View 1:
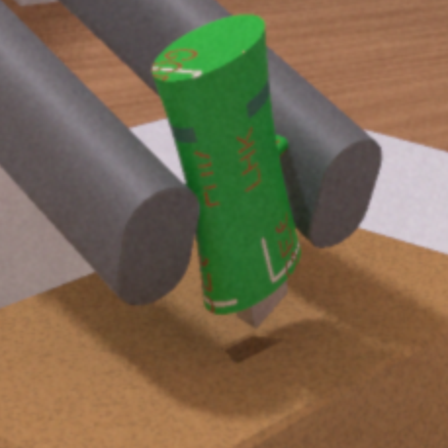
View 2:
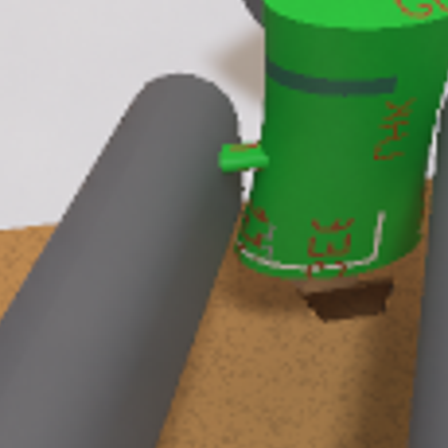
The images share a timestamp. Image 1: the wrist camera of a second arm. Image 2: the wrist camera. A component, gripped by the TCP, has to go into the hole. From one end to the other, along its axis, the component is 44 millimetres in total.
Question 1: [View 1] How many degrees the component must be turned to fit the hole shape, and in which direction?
12° clockwise
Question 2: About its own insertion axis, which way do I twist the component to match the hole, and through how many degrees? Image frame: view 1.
Clockwise, through 12 degrees.
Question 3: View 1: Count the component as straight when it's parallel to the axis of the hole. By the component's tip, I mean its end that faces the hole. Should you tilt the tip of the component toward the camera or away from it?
toward
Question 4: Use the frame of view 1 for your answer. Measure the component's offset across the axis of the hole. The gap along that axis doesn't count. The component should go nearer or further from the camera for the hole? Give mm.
Nearer, 2 mm.
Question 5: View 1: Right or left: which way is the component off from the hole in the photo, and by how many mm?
Right, 2 mm
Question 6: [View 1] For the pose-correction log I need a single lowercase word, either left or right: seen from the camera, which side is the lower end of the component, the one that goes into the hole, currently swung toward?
right
